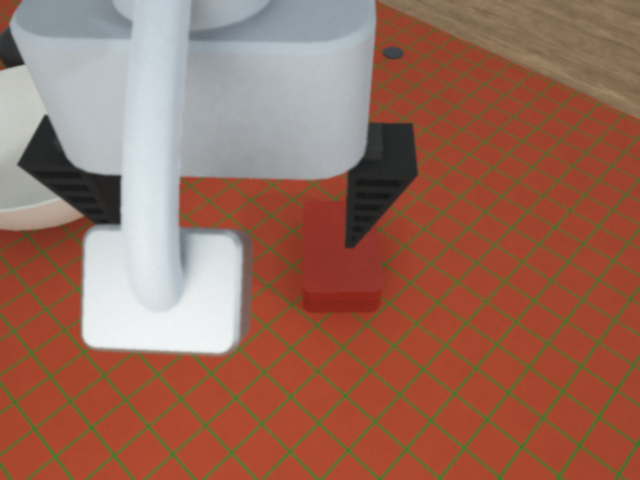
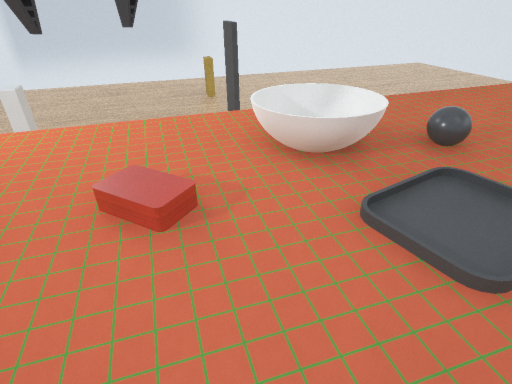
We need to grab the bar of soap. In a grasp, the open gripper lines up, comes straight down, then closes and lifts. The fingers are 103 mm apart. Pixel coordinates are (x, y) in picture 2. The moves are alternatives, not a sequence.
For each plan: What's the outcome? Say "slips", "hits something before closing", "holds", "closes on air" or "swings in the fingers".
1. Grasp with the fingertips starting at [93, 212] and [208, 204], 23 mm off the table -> slips
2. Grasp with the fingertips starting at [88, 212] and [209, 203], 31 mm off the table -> closes on air
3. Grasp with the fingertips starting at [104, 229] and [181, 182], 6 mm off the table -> holds
